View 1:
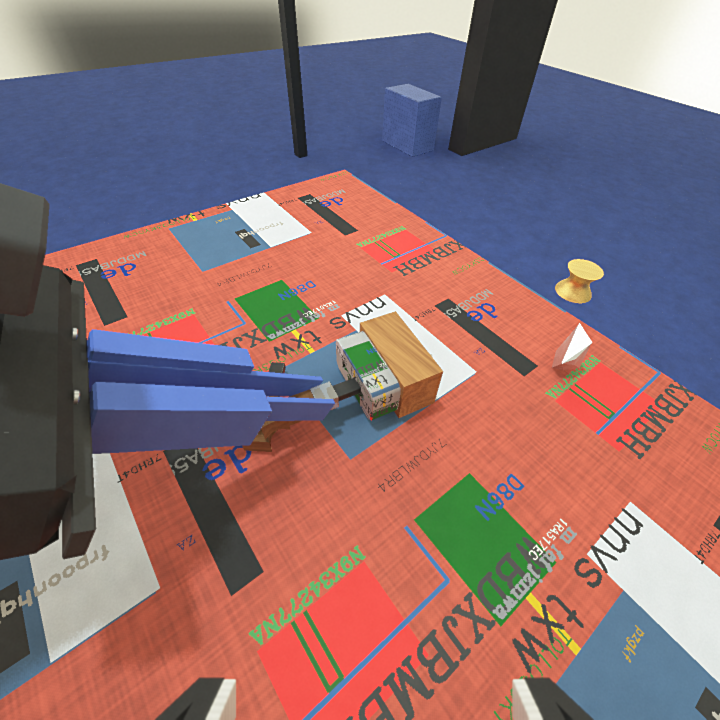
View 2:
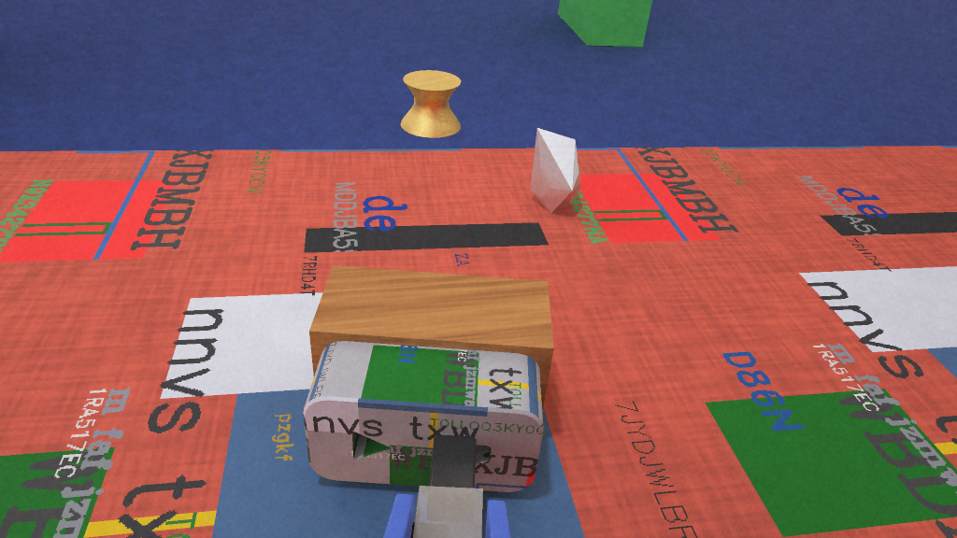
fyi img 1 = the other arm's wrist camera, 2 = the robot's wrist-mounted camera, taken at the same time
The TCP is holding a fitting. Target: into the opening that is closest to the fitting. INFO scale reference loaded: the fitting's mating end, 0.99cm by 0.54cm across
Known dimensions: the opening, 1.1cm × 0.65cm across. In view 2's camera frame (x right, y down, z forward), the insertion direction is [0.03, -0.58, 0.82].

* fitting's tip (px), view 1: (357, 385)
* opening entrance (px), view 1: (359, 392)
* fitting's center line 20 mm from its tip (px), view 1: (328, 396)
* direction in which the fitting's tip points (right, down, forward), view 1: [0.89, -0.32, 0.33]
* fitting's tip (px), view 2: (455, 443)
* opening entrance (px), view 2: (467, 453)
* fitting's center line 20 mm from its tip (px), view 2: (449, 518)
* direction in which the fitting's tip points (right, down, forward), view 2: [0.03, -0.58, 0.82]
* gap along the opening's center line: 0.2 mm
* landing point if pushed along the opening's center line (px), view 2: (455, 442)
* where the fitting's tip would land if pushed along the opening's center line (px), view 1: (357, 385)
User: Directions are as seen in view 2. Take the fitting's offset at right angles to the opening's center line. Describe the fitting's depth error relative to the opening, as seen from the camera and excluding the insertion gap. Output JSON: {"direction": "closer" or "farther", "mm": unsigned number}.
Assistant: {"direction": "closer", "mm": 3.7}
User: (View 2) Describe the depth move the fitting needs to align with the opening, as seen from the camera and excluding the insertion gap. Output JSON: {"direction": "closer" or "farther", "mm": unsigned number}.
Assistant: {"direction": "farther", "mm": 3.7}
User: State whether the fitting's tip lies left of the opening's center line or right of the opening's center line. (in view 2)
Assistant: left
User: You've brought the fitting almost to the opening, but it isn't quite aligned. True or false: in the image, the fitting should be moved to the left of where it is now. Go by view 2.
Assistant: False
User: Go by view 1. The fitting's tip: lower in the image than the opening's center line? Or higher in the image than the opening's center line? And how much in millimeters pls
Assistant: higher, 4.6 mm
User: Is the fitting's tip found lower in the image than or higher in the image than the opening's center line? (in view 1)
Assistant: higher
